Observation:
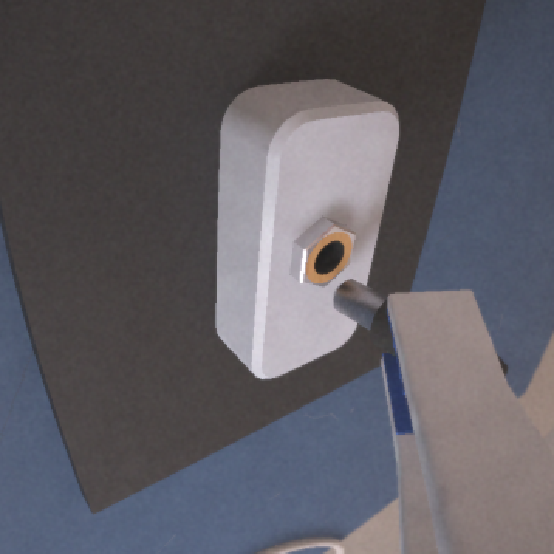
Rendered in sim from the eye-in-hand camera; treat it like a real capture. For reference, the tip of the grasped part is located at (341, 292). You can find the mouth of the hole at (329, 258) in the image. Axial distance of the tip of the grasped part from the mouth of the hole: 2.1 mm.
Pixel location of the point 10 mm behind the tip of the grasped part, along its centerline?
(374, 311)
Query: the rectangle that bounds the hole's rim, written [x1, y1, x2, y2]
[313, 240, 344, 274]
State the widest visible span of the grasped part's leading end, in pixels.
25 px
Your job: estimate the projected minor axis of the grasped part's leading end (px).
13 px
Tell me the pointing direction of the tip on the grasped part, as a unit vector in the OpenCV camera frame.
[-0.70, -0.49, 0.52]
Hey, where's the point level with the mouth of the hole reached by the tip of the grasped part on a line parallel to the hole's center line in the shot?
(335, 288)
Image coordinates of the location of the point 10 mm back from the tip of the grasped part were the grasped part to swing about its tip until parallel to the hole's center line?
(370, 316)
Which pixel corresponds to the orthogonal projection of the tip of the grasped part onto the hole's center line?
(335, 262)
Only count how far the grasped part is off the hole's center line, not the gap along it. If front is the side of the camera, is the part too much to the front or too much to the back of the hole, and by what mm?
Too much to the back, 9.6 mm.
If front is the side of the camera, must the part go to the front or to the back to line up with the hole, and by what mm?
To the front, 9.6 mm.
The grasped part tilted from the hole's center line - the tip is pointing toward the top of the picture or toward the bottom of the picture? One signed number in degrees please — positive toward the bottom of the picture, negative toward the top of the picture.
+8.4
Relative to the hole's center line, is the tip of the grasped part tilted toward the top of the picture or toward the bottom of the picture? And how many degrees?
Down, 8.4°
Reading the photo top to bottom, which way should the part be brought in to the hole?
Toward the top
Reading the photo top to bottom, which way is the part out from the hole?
Toward the bottom
